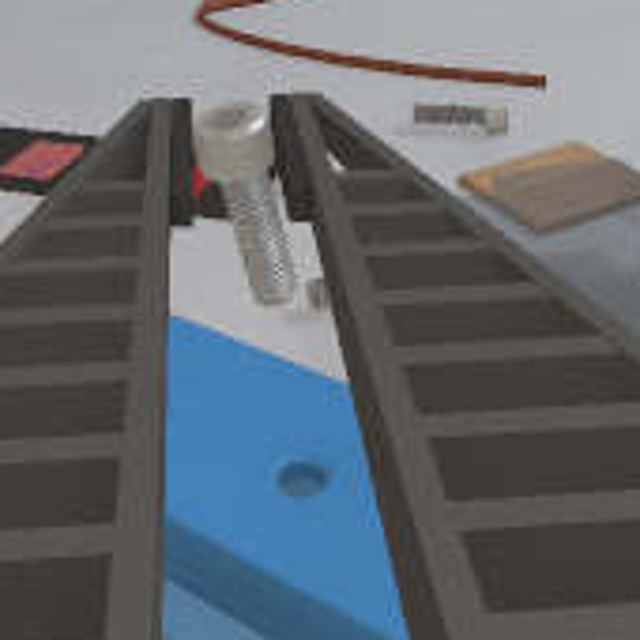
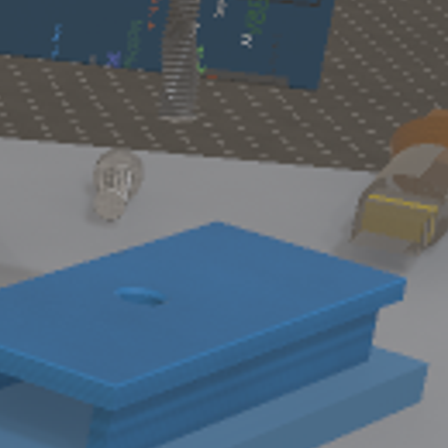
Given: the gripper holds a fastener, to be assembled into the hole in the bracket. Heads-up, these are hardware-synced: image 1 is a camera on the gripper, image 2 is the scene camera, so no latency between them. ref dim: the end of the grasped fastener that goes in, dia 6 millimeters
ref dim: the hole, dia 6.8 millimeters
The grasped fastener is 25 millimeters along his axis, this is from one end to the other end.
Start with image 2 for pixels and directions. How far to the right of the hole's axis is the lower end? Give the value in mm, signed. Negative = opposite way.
0.7

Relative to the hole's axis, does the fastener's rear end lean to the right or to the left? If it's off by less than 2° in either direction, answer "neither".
left

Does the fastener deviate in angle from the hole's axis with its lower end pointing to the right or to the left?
right

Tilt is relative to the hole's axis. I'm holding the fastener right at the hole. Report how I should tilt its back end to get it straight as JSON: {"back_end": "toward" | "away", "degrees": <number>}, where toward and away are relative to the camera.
{"back_end": "toward", "degrees": 9}

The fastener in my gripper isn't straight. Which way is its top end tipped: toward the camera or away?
Away from the camera.

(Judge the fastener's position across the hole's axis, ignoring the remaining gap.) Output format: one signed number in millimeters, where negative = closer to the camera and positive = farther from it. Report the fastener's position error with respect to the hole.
1.7

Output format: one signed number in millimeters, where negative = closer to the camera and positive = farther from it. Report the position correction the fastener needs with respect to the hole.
-1.7
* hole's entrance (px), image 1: (300, 475)
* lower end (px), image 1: (276, 292)
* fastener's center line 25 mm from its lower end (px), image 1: (228, 122)
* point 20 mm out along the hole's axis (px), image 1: (292, 343)
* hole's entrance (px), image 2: (141, 295)
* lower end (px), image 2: (177, 119)
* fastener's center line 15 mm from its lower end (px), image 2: (182, 14)
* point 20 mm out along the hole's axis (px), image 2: (164, 166)
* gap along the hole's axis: 26.8 mm
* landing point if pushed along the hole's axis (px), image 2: (147, 293)
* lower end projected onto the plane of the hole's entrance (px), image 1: (288, 470)

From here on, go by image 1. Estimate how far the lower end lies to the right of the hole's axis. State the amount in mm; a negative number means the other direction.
-1.5
